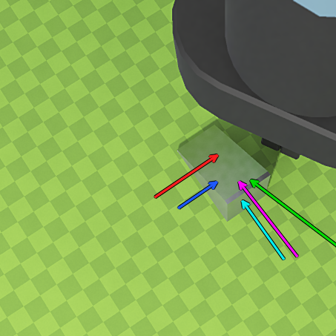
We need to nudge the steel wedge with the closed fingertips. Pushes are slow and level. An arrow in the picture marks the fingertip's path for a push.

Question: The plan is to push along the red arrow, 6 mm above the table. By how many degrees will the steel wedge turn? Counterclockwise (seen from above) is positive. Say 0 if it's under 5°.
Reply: -47

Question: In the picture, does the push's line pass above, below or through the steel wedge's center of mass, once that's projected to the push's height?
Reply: Above it
